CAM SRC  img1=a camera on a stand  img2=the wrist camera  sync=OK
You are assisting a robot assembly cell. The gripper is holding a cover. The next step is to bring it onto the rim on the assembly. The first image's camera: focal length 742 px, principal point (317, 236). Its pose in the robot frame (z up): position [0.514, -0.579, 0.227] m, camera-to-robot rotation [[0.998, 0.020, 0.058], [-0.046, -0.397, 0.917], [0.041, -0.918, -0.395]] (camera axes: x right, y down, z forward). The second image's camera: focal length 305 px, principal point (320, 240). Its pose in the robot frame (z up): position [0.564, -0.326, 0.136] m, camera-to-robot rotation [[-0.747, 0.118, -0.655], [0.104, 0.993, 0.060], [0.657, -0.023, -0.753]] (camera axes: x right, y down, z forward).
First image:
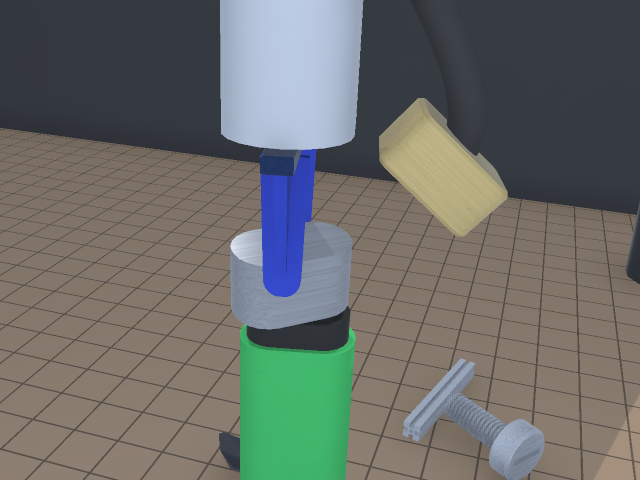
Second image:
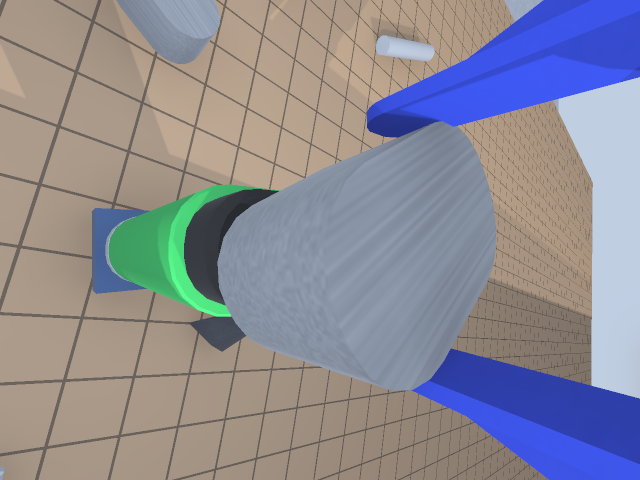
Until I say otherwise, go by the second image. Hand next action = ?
Tilt the cover's back end 4 degrees down in the image, pivoting on its leading end. Roll it 28 degrees clockwise, as seen from its back end. Move the cover 3 mm towards the camera. Then push it straight on.
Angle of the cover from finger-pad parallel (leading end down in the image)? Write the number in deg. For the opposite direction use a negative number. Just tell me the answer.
6
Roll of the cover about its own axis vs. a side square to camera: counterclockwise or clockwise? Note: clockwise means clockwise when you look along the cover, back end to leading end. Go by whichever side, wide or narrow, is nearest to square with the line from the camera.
Counterclockwise
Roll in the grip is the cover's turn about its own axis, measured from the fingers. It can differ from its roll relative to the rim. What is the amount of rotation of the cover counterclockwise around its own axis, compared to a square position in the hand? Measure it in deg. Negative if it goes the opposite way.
28
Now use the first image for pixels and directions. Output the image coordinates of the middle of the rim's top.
(298, 309)
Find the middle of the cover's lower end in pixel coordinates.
(290, 303)
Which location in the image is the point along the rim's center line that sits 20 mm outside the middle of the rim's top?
(300, 263)
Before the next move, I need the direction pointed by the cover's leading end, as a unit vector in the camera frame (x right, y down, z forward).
[-0.04, 0.89, 0.46]
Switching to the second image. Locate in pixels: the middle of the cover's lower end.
(319, 248)
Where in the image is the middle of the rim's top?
(300, 249)
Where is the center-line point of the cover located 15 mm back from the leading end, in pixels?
(373, 242)
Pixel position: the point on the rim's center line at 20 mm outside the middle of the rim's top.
(374, 248)
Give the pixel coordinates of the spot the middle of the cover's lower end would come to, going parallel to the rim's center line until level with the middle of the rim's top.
(312, 248)
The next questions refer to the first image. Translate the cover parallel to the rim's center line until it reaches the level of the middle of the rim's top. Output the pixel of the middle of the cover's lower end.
(290, 308)
